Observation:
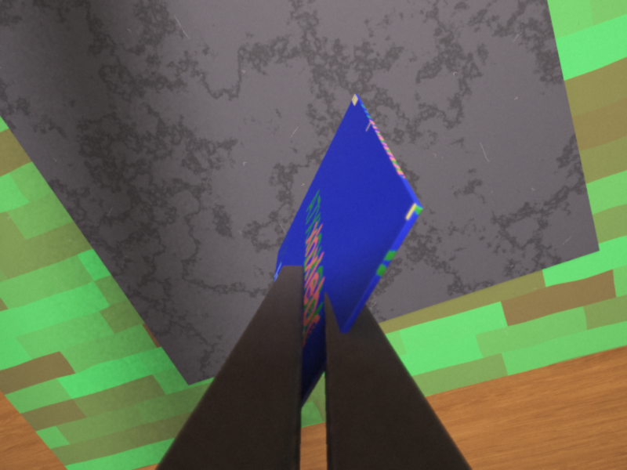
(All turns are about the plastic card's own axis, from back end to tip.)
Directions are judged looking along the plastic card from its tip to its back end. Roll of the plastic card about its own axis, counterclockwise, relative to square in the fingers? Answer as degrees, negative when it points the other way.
25
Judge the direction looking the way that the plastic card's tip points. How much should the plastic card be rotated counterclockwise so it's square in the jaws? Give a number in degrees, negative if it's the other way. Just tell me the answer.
25
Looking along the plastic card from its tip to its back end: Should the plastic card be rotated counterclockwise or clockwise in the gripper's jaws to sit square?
clockwise
